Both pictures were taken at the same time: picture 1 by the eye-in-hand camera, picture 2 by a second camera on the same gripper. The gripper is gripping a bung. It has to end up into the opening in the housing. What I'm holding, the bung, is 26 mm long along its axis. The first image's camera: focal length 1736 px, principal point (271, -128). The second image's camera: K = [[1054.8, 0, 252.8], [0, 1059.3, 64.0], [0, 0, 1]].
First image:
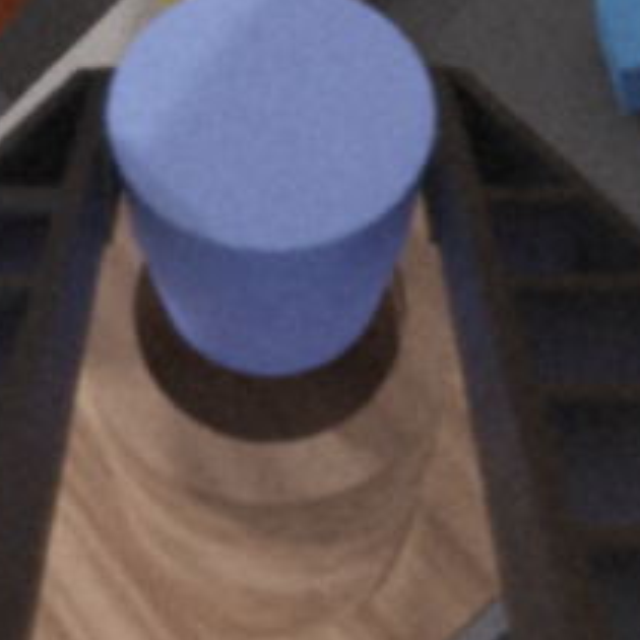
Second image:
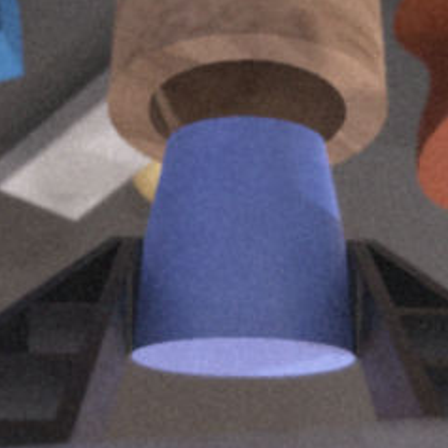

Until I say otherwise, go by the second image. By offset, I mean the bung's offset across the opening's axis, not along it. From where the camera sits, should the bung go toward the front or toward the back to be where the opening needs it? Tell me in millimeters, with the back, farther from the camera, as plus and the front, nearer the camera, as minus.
-1.7 mm

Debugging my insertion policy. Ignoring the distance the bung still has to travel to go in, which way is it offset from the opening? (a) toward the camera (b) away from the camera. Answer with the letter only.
b

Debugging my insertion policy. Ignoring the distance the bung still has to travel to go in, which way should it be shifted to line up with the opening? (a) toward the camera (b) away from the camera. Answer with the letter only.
a

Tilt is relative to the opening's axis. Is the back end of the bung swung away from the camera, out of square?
Yes

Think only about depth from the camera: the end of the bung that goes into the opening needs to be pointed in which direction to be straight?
Away from the camera
